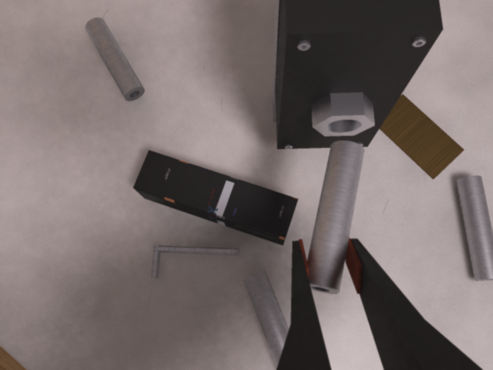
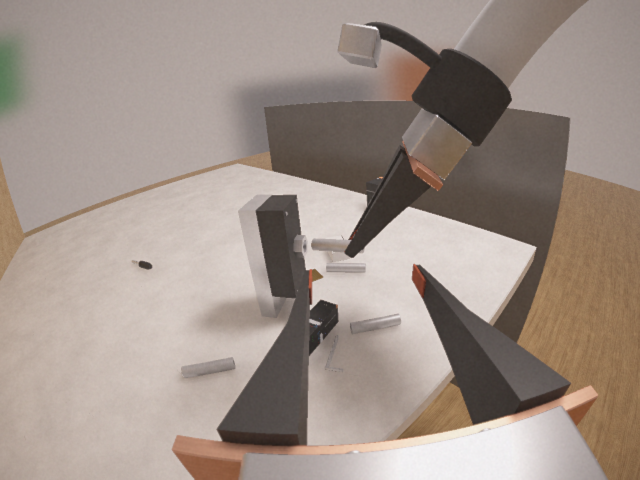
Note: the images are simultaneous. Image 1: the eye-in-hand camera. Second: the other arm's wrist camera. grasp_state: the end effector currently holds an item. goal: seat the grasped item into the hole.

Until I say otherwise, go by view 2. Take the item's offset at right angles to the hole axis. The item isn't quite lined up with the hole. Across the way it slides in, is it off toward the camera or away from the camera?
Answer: toward
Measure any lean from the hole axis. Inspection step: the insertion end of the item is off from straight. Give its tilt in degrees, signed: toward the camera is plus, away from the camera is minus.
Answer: -16°
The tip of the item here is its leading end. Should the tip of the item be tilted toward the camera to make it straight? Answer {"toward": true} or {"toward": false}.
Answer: {"toward": true}
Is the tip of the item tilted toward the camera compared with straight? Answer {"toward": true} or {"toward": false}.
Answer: {"toward": false}
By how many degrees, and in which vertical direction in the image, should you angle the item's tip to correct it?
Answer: 2° down
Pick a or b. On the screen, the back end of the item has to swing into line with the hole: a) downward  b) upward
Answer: b
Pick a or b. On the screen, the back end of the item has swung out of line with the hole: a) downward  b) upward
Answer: a
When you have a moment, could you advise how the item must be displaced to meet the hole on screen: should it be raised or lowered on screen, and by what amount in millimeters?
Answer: Lowered, 2.5 mm
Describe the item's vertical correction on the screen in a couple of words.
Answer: Move it down
